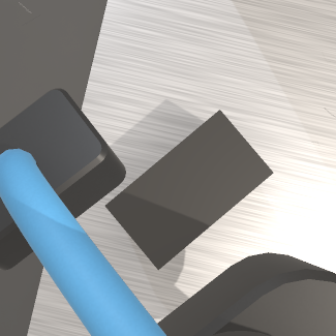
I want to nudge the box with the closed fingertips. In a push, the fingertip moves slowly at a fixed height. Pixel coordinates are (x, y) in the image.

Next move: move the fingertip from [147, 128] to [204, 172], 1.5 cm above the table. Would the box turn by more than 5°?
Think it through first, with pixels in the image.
In the image, it goes mostly right.
The center of mass is at [186, 190].
The push's line passes above the center of mass.
Pushing right, above the center of mass, turns it clockwise.
Answer: Yes.
